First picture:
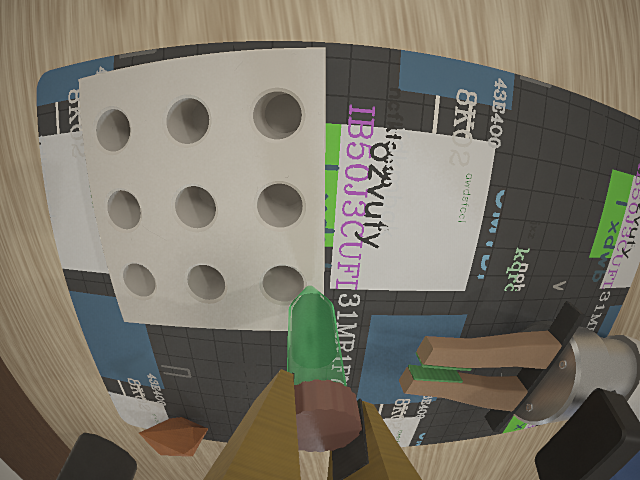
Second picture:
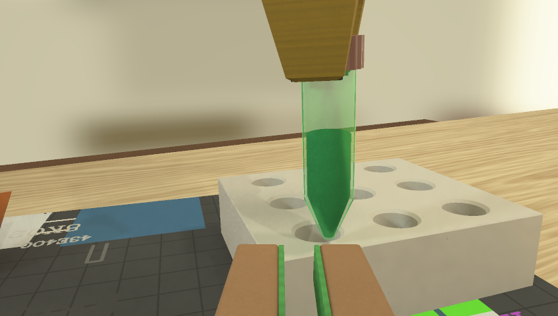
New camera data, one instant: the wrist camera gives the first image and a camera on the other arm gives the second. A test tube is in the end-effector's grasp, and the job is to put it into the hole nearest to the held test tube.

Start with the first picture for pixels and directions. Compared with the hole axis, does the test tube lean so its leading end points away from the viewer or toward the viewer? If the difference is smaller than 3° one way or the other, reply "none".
none
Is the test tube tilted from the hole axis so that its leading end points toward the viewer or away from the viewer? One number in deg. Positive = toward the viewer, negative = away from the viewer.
1
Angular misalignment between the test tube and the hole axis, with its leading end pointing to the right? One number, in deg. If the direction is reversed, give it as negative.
-3
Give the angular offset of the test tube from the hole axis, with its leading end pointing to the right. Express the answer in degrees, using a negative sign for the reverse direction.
-3
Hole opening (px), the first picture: (283, 285)
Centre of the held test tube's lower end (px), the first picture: (309, 289)
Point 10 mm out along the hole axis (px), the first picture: (281, 297)
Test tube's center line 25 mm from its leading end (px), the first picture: (312, 325)
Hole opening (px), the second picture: (317, 230)
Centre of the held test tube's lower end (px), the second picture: (328, 237)
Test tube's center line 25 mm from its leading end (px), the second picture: (328, 175)
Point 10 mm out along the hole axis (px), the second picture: (317, 207)
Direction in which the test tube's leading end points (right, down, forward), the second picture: [0.04, 0.95, 0.30]
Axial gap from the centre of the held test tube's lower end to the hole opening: 2 mm
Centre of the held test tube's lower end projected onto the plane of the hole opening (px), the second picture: (328, 243)
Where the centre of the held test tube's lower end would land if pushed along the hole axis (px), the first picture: (309, 286)
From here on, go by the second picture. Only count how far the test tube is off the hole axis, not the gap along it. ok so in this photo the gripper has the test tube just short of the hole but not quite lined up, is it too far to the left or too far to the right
too far to the right
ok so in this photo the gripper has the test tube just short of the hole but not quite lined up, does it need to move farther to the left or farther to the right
farther to the left
